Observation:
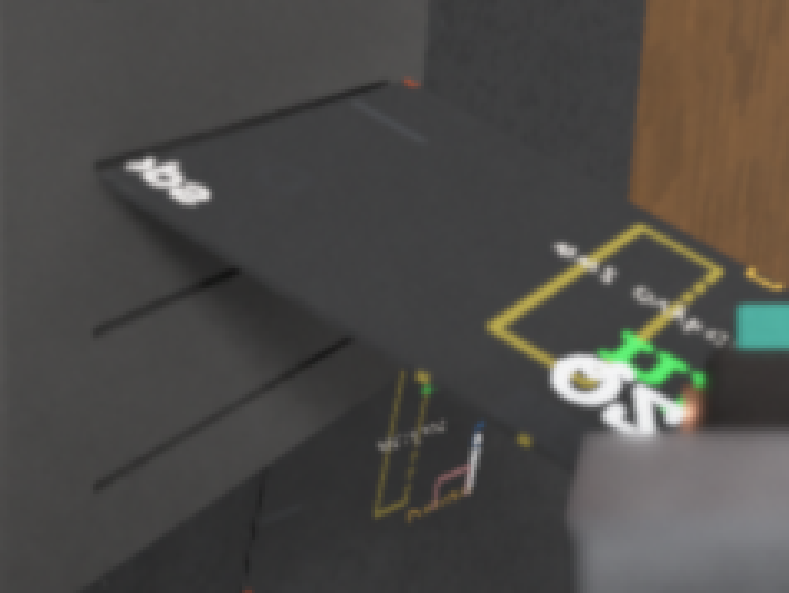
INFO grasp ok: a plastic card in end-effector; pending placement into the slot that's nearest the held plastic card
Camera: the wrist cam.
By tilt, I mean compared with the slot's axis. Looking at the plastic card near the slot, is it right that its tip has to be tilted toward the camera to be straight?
No

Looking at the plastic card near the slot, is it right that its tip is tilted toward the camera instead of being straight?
Yes

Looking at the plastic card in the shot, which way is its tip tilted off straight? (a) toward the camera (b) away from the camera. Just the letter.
a

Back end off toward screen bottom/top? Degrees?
Toward screen bottom, 16°

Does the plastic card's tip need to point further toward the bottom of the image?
Yes

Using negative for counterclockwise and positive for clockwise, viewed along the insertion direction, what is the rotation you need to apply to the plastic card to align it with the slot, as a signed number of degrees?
+2°

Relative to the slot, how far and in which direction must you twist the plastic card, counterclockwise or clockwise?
Twist it 2° clockwise.

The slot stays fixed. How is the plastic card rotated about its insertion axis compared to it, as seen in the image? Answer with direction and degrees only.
counterclockwise 2 degrees
